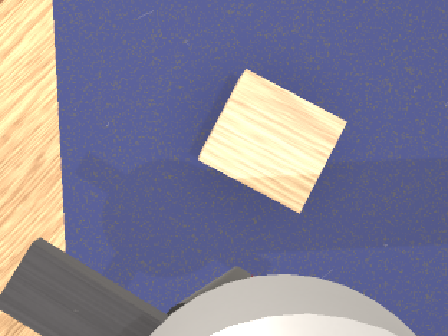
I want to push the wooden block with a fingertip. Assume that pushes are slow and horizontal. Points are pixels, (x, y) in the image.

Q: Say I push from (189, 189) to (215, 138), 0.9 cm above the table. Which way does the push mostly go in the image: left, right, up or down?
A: up

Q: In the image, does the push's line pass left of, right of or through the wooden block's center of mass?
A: Left of it

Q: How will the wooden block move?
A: It slides, and turns clockwise by about 15° (seen from above).
